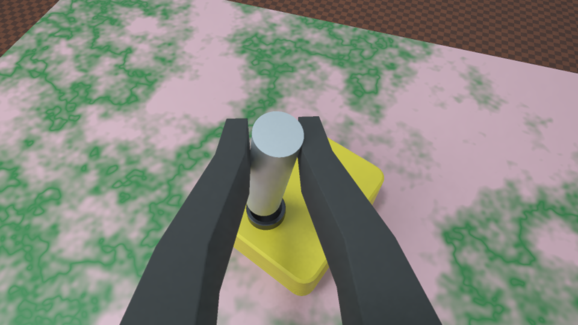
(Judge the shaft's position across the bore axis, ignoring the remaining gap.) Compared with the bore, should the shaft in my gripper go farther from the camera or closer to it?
It should go farther from the camera.

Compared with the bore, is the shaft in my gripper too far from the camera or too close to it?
It's too close to the camera.

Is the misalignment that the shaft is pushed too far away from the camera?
No

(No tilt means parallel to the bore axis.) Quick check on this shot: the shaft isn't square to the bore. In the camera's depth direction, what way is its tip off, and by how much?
Away from the camera, 8°

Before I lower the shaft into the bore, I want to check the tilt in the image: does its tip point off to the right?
No
